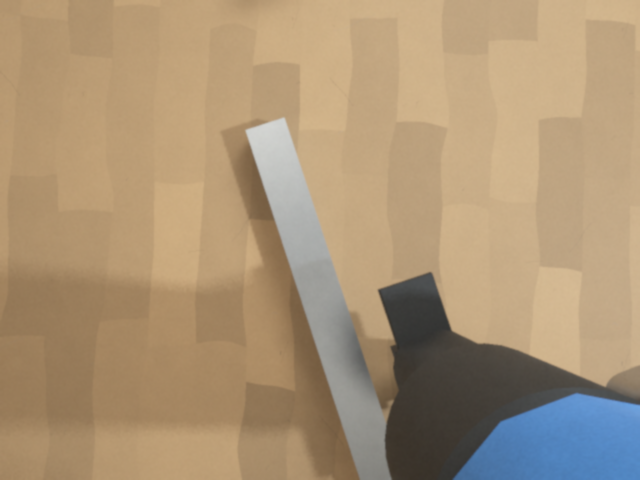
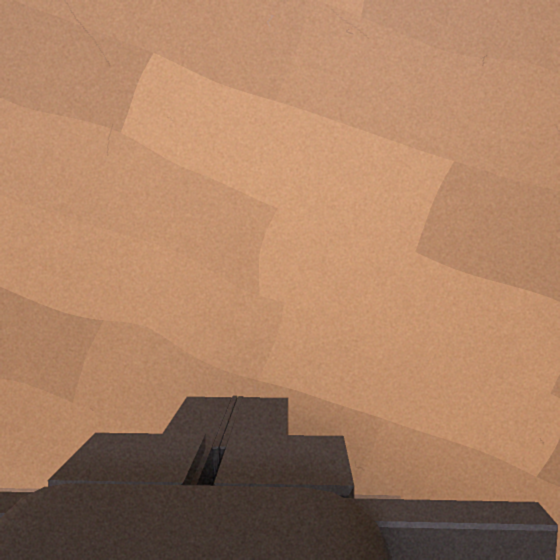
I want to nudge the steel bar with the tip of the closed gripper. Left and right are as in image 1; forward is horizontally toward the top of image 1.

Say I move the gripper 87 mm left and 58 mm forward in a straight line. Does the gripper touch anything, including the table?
Yes.
